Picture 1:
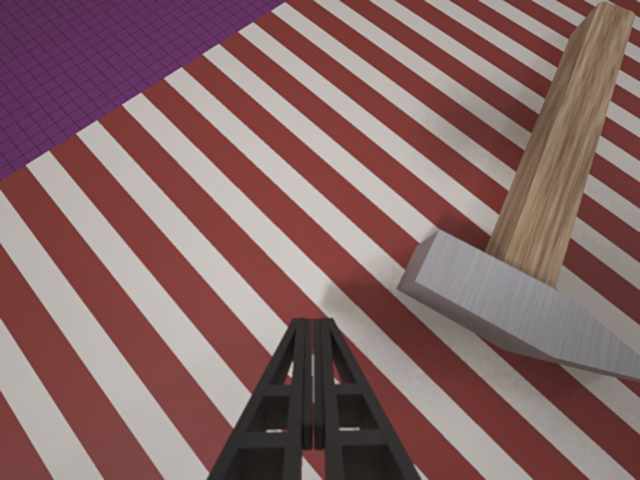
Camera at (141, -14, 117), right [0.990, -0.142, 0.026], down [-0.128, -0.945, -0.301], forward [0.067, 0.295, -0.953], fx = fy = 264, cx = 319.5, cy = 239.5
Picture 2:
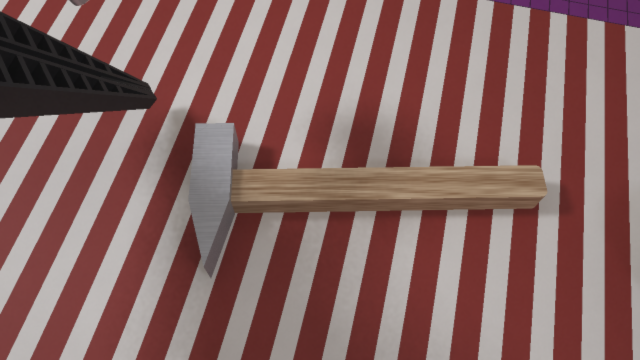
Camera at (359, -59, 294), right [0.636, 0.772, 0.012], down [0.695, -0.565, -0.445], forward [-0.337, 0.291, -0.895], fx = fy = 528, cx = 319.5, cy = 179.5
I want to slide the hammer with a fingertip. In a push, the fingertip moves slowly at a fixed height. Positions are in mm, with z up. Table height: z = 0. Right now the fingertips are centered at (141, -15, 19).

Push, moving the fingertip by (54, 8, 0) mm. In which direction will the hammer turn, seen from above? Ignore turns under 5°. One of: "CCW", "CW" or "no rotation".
CW
